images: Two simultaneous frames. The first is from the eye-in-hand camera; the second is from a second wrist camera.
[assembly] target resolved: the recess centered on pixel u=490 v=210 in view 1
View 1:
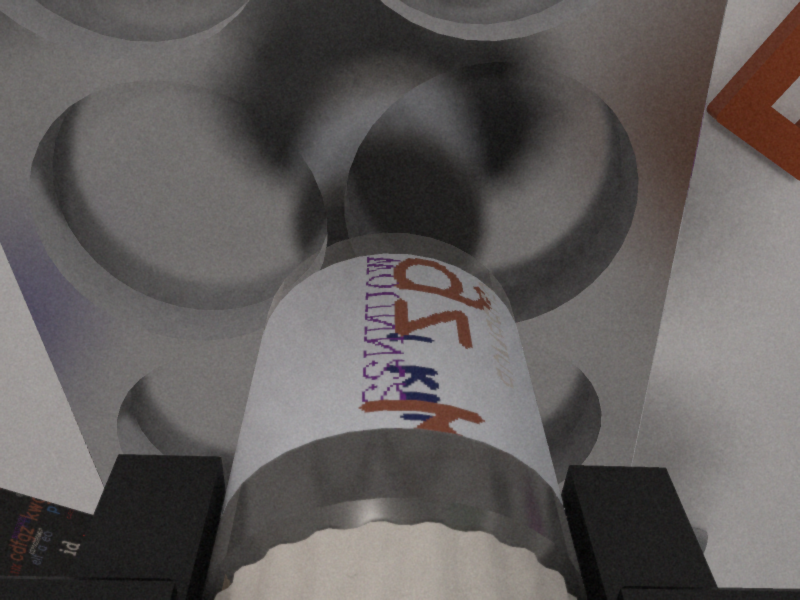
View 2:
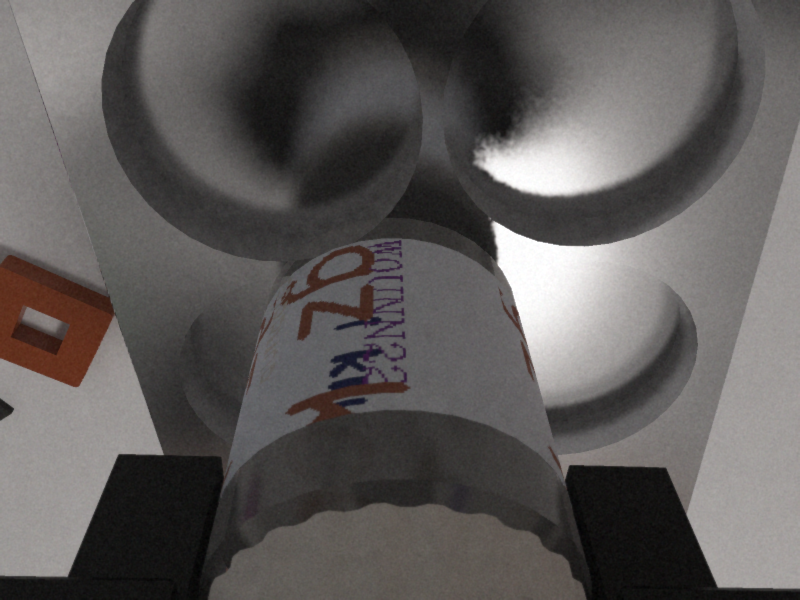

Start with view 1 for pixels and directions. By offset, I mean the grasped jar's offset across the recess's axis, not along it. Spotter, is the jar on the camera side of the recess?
No
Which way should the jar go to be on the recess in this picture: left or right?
right
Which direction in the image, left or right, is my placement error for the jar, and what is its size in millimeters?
Left, 21.3 mm
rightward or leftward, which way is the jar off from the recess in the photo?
leftward
